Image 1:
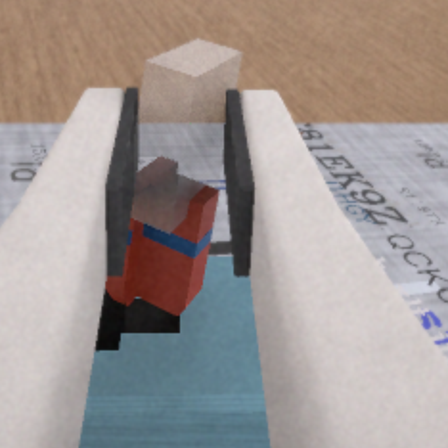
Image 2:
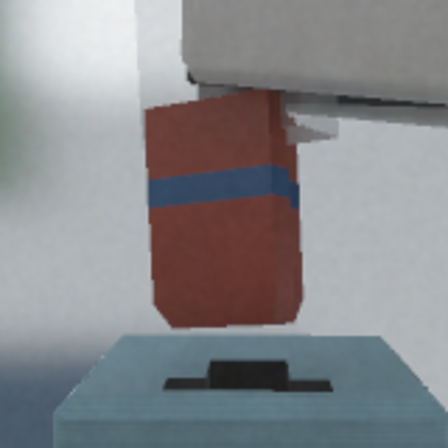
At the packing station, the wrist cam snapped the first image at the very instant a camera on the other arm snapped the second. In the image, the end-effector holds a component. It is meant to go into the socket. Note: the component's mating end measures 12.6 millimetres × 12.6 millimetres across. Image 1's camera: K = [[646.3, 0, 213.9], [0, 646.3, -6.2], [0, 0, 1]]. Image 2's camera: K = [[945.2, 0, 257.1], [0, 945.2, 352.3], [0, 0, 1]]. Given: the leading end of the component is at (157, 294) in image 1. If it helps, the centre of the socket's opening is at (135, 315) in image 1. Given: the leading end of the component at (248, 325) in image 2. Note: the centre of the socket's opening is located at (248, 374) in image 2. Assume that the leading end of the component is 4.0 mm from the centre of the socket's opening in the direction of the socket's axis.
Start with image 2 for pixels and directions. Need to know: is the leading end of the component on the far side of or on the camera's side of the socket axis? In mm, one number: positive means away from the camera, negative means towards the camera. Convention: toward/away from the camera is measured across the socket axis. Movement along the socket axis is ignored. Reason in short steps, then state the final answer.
Image 2: leading end at (248, 325), socket at (248, 374)
Image 1: leading end at (157, 294), socket at (135, 315)
Let g be the gap along the axis, d the offset away from image 2's camera, and s the offset to the right in image 2
s ≈ 0.0 mm
In image 2 it looks 4.6 mm out along the axis: 0.98 g + 0.2 d = 4.6
In image 1 it looks 3.4 mm across the axis (right is positive): 1.0 d - 0.07 s = 3.4
Solving: g = 4.0 mm, d = 3.4 mm
Final answer: 3.4

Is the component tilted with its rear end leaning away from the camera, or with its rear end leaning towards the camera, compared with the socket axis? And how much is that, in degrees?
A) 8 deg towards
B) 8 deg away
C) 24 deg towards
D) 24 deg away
B

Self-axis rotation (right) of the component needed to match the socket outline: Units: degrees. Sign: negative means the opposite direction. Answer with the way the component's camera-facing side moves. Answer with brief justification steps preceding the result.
Across its leading end, its midline runs from (201, 327) to (297, 323)
Matched to the socket, that would run from (193, 327) to (303, 322)
So it's rolled about 28° left
Final answer: 28

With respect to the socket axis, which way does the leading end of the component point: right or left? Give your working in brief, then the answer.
Leading end at (248, 325)
20 mm back along its center line: (238, 110)
If it were straight, that would be at (248, 105)
The difference has a component of 10.4 px left
At about 10.91 px/mm, that's 10.4 / 10.91 = 1.0 mm
Its rear end leans asin(1.0 / 20) = 3° that way, so its leading end points right
Final answer: right
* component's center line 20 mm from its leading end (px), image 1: (175, 183)
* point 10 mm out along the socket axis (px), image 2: (248, 264)
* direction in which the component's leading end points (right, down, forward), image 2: [0.05, 1.00, 0.04]
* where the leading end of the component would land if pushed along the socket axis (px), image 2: (248, 367)
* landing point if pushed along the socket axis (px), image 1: (156, 315)

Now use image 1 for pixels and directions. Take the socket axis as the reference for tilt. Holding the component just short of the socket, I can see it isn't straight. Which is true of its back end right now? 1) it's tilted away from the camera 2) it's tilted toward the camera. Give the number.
1
